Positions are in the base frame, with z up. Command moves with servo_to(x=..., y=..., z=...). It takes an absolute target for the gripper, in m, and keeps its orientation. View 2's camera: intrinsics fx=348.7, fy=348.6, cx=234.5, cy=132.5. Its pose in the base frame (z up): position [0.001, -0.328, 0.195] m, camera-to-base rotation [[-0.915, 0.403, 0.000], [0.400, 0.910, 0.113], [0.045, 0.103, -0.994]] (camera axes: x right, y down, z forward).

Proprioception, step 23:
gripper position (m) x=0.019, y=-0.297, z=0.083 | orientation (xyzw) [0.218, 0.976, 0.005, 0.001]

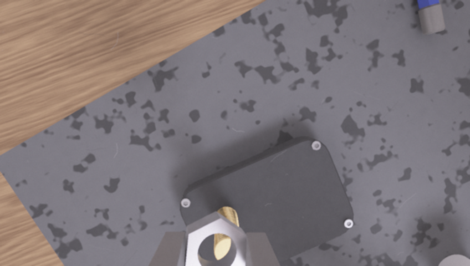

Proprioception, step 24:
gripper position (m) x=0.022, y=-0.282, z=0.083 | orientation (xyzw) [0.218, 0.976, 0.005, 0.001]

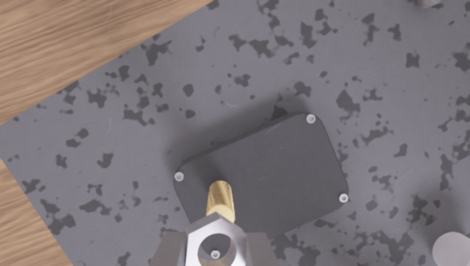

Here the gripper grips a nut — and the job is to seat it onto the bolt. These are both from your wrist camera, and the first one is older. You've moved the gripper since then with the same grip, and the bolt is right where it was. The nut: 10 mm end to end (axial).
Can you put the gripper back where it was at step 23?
servo_to(x=0.019, y=-0.297, z=0.083)
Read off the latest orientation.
[0.218, 0.976, 0.005, 0.001]
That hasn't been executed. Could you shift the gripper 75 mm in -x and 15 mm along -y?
servo_to(x=-0.053, y=-0.297, z=0.083)
